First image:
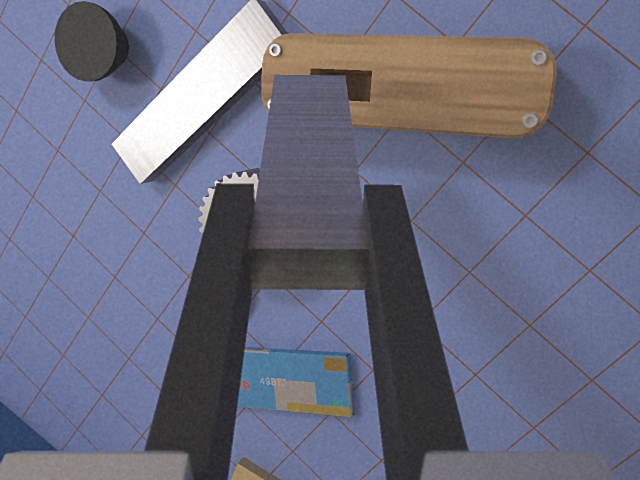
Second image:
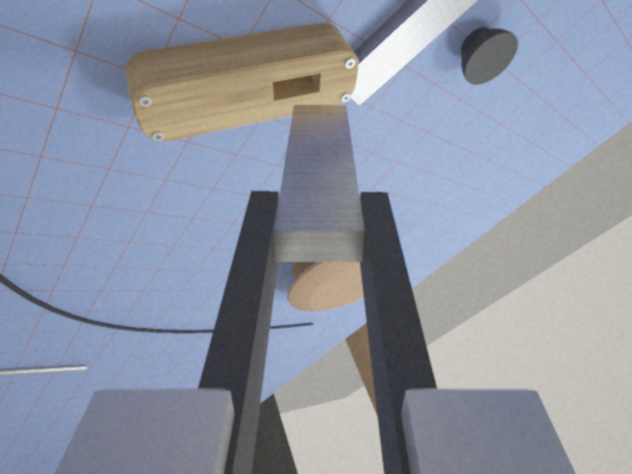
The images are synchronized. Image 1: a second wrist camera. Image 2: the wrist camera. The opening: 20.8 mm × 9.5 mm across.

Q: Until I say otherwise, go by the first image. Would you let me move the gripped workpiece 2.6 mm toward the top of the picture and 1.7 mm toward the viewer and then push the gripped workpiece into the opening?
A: Not yet. Swing the gripped workpiece's tail end 20° toward the top of the picture and 23° away from the viewer, pivoting on its leading end. Then make that move, and push it straight in.

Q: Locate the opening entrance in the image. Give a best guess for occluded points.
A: (339, 84)

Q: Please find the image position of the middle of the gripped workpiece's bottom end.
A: (309, 90)

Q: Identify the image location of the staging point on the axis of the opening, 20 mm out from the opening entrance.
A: (318, 81)

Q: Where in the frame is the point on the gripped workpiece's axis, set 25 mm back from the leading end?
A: (309, 126)

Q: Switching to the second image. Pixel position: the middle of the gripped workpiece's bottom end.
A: (320, 116)

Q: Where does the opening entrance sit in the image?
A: (297, 87)

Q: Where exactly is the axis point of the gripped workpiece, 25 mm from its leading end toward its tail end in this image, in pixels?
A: (319, 142)

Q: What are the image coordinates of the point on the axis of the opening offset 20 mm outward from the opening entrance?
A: (313, 118)

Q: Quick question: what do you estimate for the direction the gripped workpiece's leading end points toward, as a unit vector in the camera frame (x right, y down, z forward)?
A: [-0.01, -0.58, 0.82]

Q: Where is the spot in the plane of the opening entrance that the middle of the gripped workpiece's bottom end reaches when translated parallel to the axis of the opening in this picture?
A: (301, 81)

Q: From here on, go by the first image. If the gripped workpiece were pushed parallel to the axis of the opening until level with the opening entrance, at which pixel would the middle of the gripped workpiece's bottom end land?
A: (333, 92)

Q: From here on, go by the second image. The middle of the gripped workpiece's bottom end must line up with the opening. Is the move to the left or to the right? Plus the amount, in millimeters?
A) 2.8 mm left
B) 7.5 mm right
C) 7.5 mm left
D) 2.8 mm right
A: A

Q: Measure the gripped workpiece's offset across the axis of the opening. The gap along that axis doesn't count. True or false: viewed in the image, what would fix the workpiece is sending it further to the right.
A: False
